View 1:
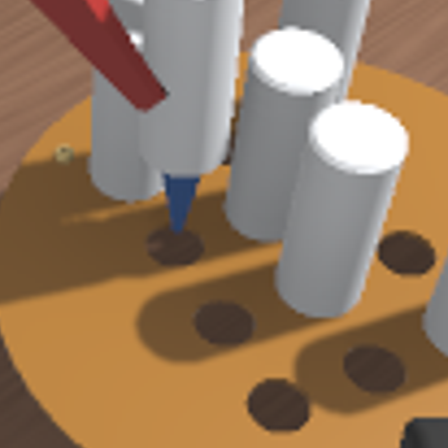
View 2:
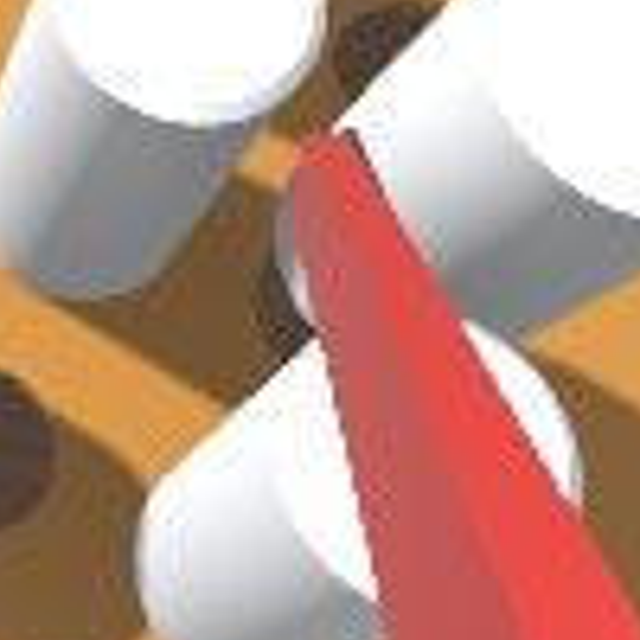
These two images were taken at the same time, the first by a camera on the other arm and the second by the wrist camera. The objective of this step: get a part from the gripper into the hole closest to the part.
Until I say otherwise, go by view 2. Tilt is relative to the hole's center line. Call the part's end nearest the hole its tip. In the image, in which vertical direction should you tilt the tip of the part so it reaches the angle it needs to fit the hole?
Down

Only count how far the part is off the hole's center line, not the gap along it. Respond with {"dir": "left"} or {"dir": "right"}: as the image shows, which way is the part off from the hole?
{"dir": "left"}
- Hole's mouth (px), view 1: (175, 244)
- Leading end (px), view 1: (177, 229)
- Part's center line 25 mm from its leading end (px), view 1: (183, 144)
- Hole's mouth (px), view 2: (333, 307)
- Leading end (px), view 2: (310, 321)
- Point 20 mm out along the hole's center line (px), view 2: (408, 237)
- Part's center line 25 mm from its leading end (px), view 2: (405, 246)
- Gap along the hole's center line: 2 mm
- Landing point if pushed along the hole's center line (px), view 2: (304, 326)
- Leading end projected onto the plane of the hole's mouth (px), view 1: (176, 234)
